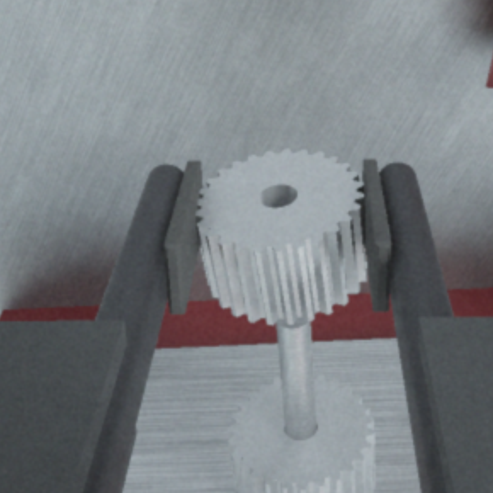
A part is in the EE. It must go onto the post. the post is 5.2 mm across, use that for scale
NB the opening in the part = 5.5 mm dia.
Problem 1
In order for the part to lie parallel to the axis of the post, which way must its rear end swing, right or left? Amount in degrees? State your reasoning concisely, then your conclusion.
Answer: Leading end at (289, 265)
10 mm back along its center line: (280, 211)
If it were straight, that would be at (284, 208)
The difference has a component of 4.3 px left
At about 7.08 px/mm, that's 4.3 / 7.08 = 0.6 mm
Its rear end leans asin(0.6 / 10) = 3° that way, so its leading end points right
Final answer: right, 3°
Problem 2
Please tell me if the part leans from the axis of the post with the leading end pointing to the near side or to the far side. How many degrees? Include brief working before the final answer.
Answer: Leading end at (289, 265)
10 mm back along its center line: (280, 211)
If it were straight, that would be at (284, 208)
The difference has a component of 2.4 px to the near side
At about 3.87 px/mm, that's 2.4 / 3.87 = 0.6 mm
Its rear end leans asin(0.6 / 10) = 3° that way, so its leading end points to the far side
Final answer: far side, 3°
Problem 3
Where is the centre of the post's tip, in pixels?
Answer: (292, 317)
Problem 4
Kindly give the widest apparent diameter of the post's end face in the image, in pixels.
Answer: 34 px
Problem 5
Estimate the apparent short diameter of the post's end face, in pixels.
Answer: 23 px
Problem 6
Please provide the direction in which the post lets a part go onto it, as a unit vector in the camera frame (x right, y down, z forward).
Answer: [0.05, 0.90, 0.43]
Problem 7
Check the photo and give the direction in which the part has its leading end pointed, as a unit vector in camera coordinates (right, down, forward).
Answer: [0.11, 0.87, 0.48]
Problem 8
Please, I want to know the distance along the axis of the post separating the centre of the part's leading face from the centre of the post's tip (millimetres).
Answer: 9.5 mm
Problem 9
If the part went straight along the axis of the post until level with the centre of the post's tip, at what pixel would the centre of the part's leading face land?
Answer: (292, 317)
